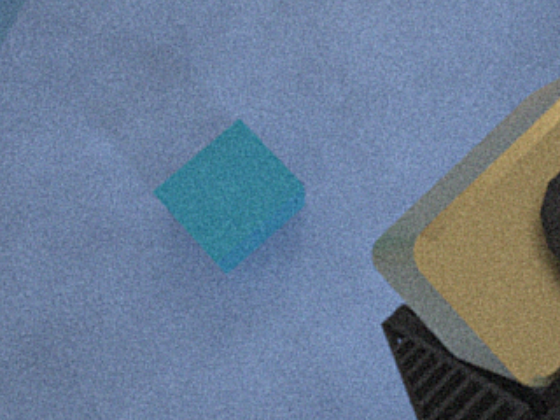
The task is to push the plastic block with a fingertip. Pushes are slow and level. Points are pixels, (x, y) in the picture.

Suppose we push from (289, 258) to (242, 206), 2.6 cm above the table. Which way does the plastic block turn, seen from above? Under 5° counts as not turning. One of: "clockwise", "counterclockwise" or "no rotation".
no rotation
